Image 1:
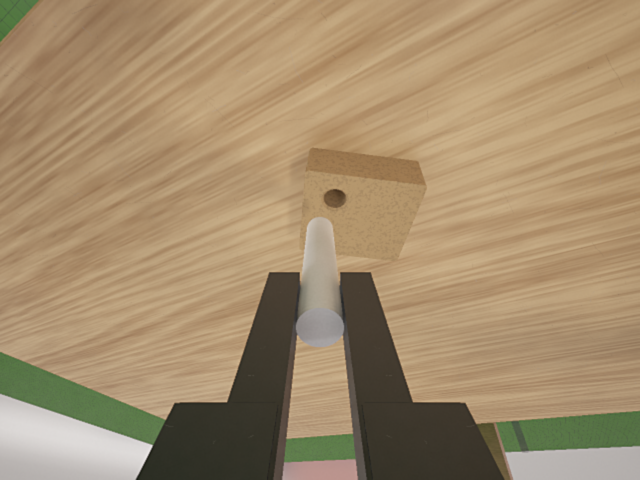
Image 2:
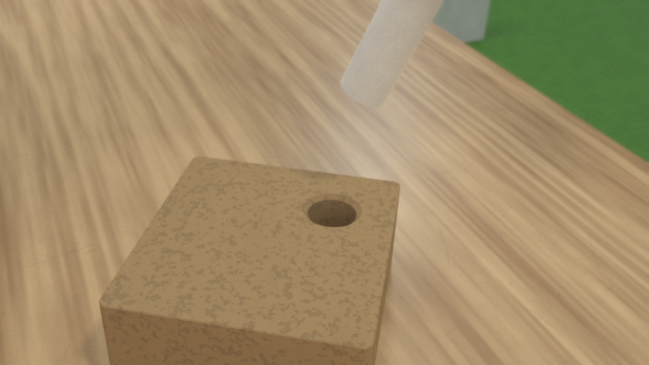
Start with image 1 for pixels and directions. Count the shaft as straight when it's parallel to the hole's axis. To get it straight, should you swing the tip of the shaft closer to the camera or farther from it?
closer

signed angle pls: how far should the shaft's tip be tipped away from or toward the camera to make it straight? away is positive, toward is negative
-22°

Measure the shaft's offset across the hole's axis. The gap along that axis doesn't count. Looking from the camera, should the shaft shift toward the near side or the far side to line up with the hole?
Far side

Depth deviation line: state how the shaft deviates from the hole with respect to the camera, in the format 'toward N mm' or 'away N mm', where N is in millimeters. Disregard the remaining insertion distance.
toward 7 mm

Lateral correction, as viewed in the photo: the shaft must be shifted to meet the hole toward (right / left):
Right

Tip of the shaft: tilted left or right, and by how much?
Left by 3°
